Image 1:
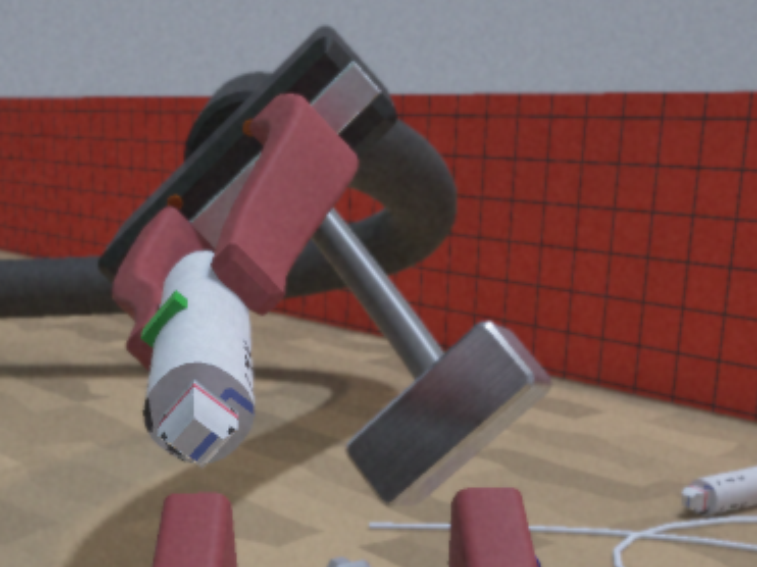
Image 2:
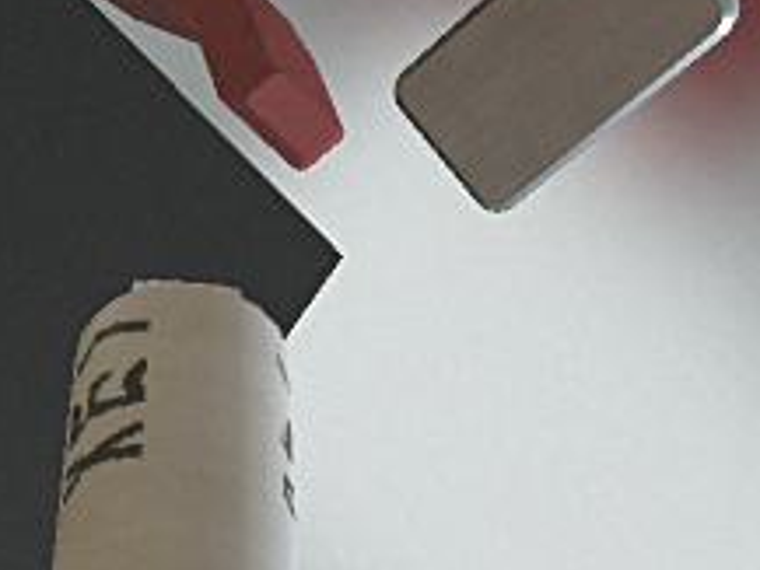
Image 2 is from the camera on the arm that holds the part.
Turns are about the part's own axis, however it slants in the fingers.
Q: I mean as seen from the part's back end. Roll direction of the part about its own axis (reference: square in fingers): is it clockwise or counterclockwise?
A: Clockwise

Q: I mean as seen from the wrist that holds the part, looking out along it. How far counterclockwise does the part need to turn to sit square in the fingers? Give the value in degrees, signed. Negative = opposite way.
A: 6

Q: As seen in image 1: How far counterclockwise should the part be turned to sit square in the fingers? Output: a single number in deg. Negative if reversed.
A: -6

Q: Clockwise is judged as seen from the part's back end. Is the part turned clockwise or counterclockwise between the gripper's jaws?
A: Clockwise
